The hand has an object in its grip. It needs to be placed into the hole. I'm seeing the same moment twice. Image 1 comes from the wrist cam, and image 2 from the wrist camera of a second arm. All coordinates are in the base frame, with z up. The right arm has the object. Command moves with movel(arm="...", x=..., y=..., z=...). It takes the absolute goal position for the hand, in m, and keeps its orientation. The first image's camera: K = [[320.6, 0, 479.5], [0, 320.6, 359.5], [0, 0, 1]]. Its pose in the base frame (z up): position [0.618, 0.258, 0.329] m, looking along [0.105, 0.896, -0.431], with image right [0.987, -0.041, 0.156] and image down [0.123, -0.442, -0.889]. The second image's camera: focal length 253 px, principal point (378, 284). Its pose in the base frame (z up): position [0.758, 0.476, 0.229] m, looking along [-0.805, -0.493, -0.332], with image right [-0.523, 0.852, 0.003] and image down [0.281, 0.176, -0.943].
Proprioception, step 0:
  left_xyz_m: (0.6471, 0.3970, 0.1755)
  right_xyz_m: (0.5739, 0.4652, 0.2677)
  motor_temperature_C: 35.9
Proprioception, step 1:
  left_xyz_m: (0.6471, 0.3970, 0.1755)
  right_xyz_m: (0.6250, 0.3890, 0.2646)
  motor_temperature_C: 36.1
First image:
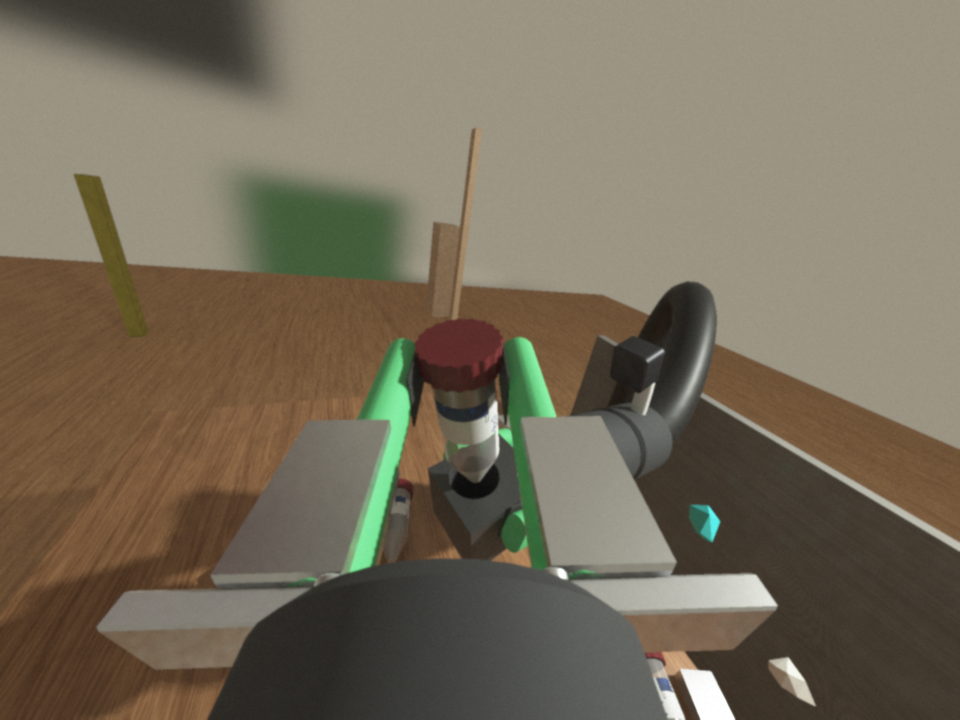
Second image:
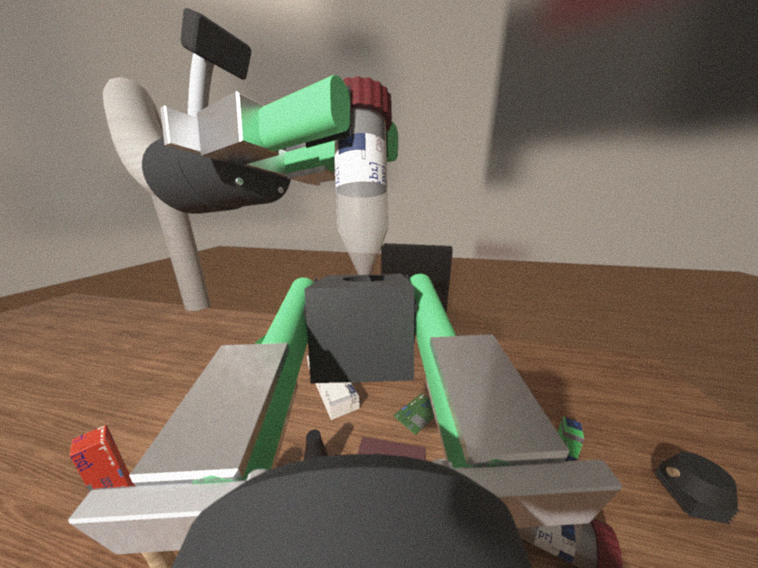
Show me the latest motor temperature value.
36.1 C

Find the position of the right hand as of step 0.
(0.5739, 0.4652, 0.2677)

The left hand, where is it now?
(0.6471, 0.3970, 0.1755)
